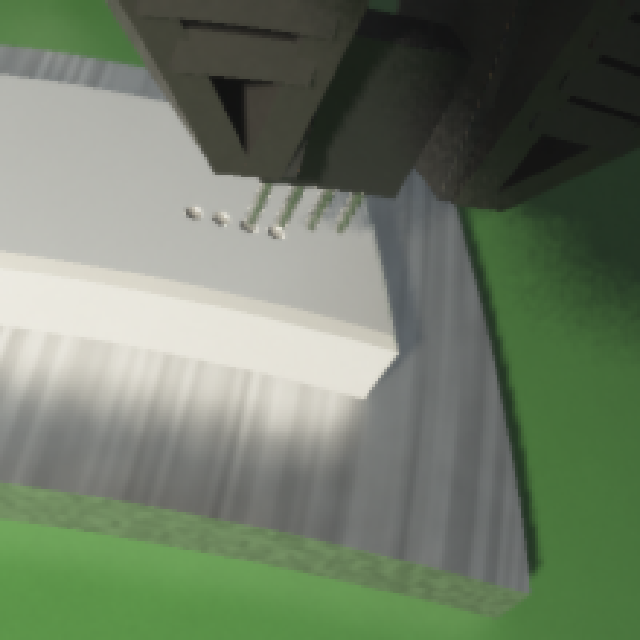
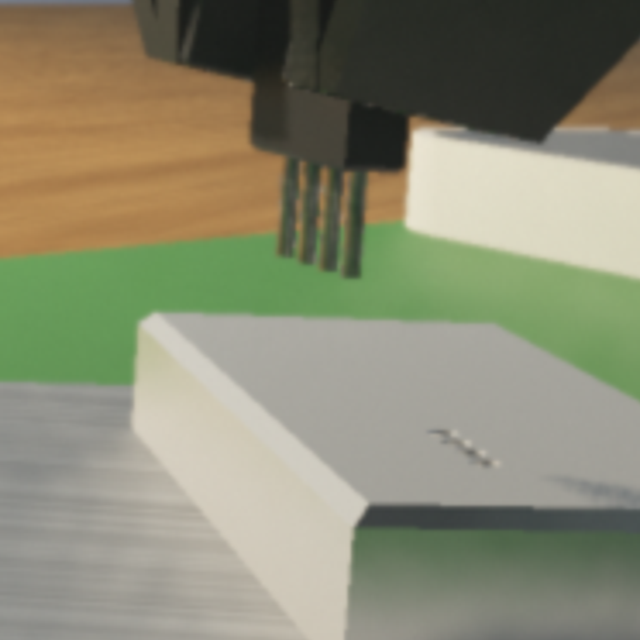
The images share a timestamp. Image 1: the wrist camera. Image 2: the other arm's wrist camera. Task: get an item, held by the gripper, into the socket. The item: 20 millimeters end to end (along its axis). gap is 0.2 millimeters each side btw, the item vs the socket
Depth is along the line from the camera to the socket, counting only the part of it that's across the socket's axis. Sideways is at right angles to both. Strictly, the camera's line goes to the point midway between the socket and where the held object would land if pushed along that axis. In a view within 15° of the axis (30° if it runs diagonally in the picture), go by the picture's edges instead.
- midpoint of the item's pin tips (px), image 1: [295, 224]
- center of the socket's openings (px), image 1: [235, 222]
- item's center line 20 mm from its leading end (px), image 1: [390, 27]
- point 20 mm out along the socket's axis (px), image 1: [305, 52]
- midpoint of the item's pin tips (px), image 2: [316, 266]
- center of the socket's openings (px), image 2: [463, 447]
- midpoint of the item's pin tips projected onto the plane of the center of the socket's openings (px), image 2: [303, 448]
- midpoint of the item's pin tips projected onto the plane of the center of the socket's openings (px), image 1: [257, 301]
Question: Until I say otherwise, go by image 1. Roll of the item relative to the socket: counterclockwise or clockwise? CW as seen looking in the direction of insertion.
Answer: counterclockwise
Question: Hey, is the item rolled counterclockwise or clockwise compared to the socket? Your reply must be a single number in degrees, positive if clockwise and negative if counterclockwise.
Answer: -13
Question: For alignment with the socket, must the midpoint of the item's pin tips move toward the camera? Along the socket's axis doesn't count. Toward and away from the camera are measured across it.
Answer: no
